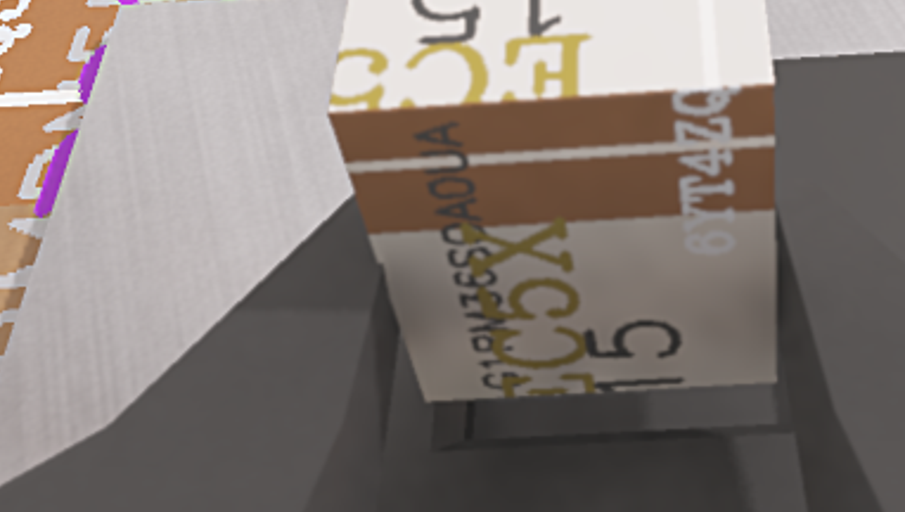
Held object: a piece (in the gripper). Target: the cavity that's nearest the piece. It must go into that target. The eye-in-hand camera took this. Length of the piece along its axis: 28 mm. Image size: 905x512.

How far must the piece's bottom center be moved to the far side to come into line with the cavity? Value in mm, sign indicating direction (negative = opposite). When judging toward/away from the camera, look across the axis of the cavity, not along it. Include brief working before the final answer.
Bottom at (600, 329), cavity at (638, 344)
Gap along the axis ≈ 4.1 mm
Pushed straight in, it lands at (605, 363)
Its miss has a component of 13.4 px to the near side
Scale that way ≈ 12.16 px/mm
Offset = 13.4 / 12.16 = 1.1 mm
=> +1.1
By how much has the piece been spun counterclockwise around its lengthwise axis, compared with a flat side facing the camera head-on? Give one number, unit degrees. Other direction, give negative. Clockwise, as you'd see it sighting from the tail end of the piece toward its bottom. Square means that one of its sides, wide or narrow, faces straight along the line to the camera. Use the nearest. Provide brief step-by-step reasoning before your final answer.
Across its bottom, its midline runs from (431, 339) to (770, 320)
Square to the camera, that would run from (431, 358) to (767, 301)
So it's rolled about 8° clockwise
=> -8
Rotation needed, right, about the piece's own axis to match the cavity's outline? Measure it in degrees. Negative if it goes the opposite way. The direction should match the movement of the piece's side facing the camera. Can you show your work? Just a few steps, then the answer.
Across its bottom, its midline runs from (431, 339) to (770, 320)
Matched to the cavity, that would run from (431, 339) to (770, 320)
So it's rolled about 0°
=> 0
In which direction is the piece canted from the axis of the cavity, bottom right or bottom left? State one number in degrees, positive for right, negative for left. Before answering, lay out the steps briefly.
Bottom at (600, 329)
20 mm back along its center line: (567, 128)
If it were straight, that would be at (567, 129)
The difference has a component of 0.5 px left
At about 17.62 px/mm, that's 0.5 / 17.62 = 0.0 mm
Its tail end leans asin(0.0 / 20) = 0° that way
=> 0
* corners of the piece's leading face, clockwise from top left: (437, 280), (764, 261), (776, 383), (425, 402)
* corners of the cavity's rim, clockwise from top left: (470, 287), (806, 268), (823, 406), (459, 426)
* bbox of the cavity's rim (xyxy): [459, 268, 823, 426]
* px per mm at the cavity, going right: 14.4
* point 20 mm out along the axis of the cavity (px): (614, 155)
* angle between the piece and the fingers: 72°
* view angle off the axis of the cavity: 34°
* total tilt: 0°
